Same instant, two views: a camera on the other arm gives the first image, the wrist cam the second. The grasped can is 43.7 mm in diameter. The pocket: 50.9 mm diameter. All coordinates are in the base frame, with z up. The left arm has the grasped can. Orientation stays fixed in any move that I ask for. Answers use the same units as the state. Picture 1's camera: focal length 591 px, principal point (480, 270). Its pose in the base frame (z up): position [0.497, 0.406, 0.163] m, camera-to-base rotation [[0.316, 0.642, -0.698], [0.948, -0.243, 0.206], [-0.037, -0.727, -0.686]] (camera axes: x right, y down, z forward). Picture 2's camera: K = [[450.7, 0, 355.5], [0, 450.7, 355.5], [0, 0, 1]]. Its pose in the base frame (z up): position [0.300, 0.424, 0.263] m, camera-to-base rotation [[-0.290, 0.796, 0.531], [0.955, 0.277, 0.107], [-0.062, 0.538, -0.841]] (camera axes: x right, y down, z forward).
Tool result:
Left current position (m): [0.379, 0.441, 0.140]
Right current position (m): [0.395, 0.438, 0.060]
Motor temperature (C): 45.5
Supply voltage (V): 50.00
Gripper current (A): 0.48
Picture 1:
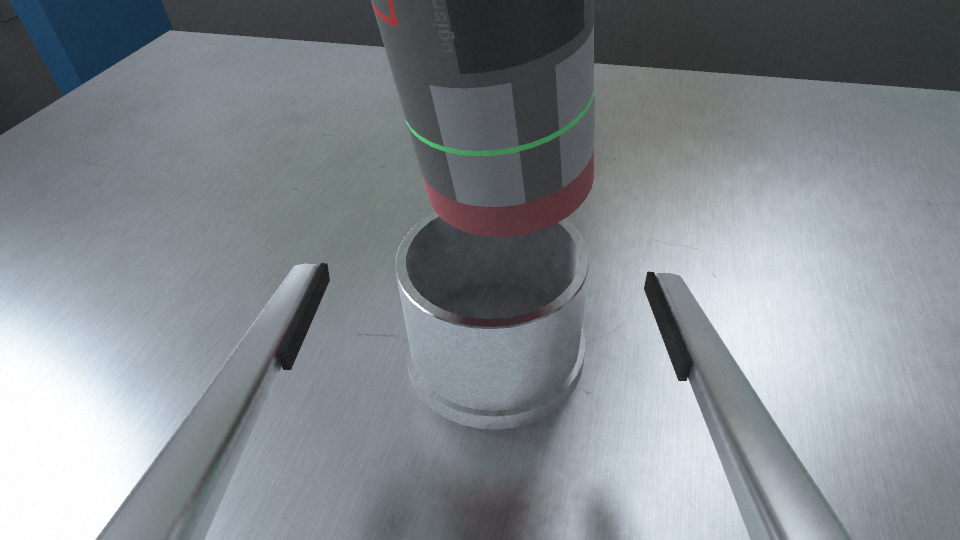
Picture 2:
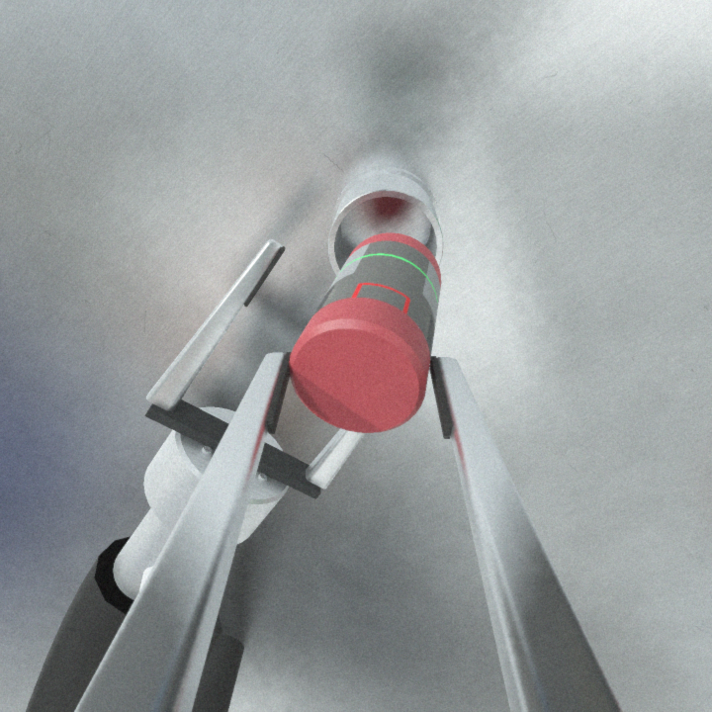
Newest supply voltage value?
50.00 V

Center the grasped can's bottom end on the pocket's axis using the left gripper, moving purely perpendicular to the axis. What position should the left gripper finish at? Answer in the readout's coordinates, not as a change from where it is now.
[0.376, 0.436, 0.140]
